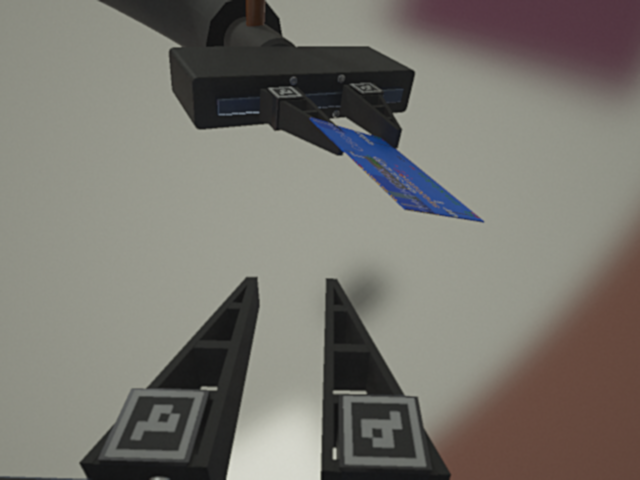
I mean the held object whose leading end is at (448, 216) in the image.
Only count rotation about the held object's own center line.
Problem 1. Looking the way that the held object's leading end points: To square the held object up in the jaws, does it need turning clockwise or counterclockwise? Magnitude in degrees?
19 deg clockwise

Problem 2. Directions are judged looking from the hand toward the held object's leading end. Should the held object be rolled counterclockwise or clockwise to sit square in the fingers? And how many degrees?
19 deg clockwise

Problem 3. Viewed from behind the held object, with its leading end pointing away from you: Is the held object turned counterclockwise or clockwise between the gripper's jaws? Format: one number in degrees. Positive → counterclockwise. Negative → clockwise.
19
